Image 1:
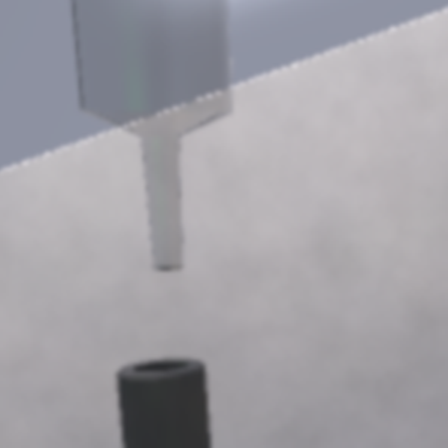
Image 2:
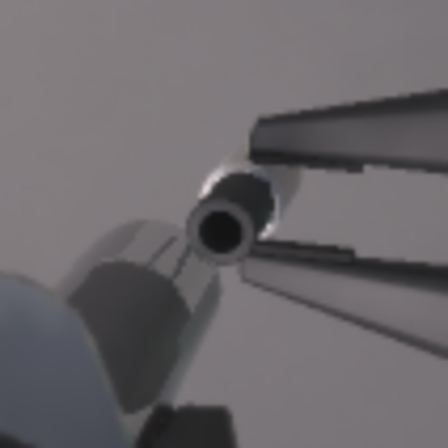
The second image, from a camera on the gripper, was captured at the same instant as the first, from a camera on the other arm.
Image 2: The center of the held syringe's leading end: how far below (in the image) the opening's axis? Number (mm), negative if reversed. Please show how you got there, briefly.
Leading end at (178,248), opening at (220,232)
Gap along the axis ≈ 11.9 mm
Pushed straight in, it lands at (196,225)
Its miss has a component of 6.8 px toward the top of the picture
Scale that way ≈ 6.39 px/mm
Offset = 6.8 / 6.39 = 1.1 mm
Answer: -1.1
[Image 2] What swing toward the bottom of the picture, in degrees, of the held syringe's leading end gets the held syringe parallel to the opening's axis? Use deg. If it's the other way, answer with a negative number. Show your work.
Leading end at (178,248)
50 mm back along its center line: (87,377)
If it were straight, that would be at (63,388)
The difference has a component of 11.0 px toward the top of the picture
At about 9.23 px/mm, that's 11.0 / 9.23 = 1.2 mm
Its tail end leans asin(1.2 / 50) = 1° that way, so its leading end points toward the bottom of the picture
Answer: -1
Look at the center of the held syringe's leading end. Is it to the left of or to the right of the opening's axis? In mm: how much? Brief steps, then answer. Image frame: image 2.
Leading end at (178,248), opening at (220,232)
Gap along the axis ≈ 11.9 mm
Pushed straight in, it lands at (196,225)
Its miss has a component of 23.7 px to the left
Scale that way ≈ 6.59 px/mm
Offset = 23.7 / 6.59 = 3.6 mm
Answer: Left, 3.6 mm
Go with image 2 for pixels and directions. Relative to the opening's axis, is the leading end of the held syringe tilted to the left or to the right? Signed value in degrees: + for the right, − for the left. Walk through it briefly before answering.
Leading end at (178,248)
50 mm back along its center line: (87,377)
If it were straight, that would be at (63,388)
The difference has a component of 24.2 px to the right
At about 9.76 px/mm, that's 24.2 / 9.76 = 2.5 mm
Its tail end leans asin(2.5 / 50) = 3° that way, so its leading end points to the left
Answer: -3
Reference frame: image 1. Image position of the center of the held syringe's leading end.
(168,268)
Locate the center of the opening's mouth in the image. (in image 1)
(161,366)
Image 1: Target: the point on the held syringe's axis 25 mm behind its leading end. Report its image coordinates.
(155,64)
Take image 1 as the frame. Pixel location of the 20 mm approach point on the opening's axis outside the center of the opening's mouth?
(148,205)
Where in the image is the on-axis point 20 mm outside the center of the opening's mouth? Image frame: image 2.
(191,273)
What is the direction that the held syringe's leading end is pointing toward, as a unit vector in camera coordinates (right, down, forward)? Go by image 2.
[-0.03, -0.19, 0.98]
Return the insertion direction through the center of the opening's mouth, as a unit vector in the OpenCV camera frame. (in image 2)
[0.02, -0.21, 0.98]
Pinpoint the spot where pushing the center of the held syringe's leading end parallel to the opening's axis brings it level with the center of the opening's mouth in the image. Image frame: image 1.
(175,360)
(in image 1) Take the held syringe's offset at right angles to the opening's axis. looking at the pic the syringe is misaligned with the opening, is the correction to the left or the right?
to the left
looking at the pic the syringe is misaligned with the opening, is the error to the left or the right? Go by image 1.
to the right
